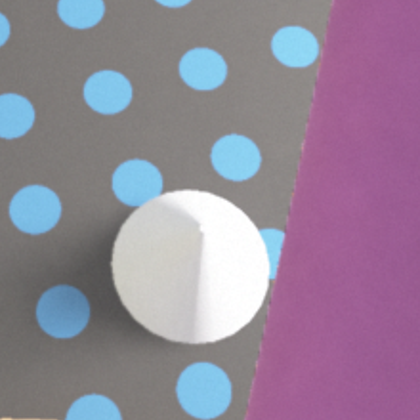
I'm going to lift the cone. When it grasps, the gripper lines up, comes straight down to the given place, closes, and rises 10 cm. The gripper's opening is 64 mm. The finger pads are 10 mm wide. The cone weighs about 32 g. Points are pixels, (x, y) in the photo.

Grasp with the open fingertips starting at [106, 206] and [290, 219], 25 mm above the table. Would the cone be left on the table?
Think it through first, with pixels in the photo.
Way in: clear.
The fingers overlap it by 8 mm from their tips.
They meet a corner or a slope.
That's too steep for friction to hold.
Answer: Yes.
